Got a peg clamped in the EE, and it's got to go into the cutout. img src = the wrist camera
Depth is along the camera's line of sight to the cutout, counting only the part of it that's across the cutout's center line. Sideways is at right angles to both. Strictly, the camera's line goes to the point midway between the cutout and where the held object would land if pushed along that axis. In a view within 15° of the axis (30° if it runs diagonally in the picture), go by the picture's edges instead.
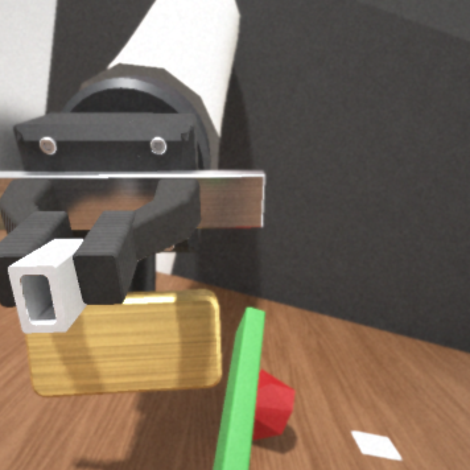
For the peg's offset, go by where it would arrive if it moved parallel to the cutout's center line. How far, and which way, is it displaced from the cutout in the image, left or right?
38.6 mm right
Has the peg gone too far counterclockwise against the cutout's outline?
No
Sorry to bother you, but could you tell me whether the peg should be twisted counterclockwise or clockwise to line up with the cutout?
Counterclockwise
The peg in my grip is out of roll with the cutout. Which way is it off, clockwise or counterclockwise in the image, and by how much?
Clockwise, by 16°.
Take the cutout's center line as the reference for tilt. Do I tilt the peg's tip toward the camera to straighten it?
No.
